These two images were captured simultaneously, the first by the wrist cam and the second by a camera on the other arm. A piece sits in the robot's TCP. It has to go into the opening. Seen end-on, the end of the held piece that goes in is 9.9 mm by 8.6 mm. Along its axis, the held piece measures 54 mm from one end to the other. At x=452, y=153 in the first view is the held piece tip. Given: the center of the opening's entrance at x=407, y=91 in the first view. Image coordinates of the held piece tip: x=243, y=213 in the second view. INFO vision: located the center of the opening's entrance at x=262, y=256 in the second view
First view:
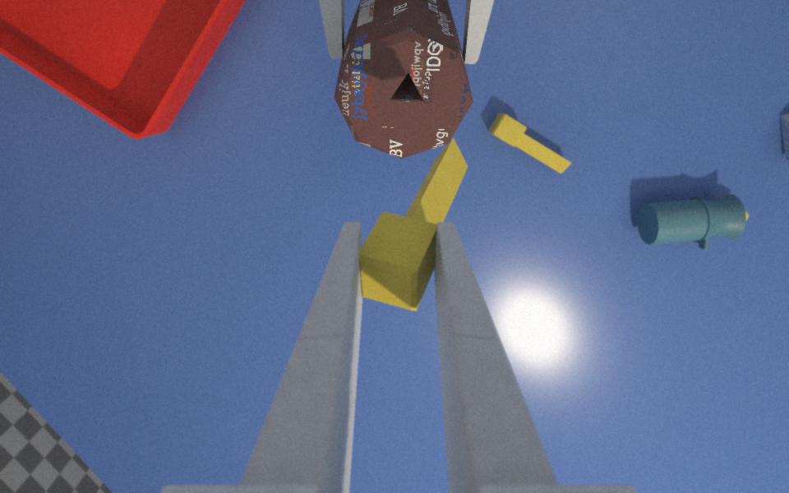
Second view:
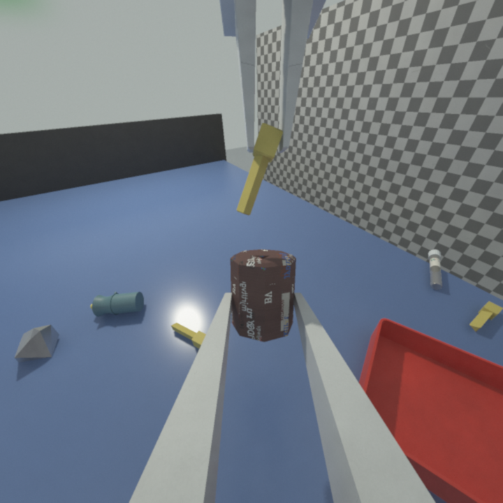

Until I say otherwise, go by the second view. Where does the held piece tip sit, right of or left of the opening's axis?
Left

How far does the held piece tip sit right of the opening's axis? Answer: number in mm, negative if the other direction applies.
-12.9

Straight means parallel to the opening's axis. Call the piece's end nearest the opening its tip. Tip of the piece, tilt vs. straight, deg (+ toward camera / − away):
2°

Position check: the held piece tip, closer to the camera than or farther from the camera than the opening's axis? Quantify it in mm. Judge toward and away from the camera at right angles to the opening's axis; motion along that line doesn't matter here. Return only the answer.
Farther, 4.6 mm

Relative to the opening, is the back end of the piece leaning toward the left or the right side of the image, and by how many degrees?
Toward the right side, 20 degrees
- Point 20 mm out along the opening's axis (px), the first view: x=408, y=123
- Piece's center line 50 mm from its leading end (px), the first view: x=391, y=275
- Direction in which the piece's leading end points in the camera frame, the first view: [0.34, -0.65, 0.68]
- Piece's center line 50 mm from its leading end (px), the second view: x=269, y=135
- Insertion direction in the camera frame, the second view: [0.00, 0.97, 0.22]
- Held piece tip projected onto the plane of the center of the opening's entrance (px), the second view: x=243, y=254
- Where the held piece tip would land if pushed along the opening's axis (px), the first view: x=445, y=106
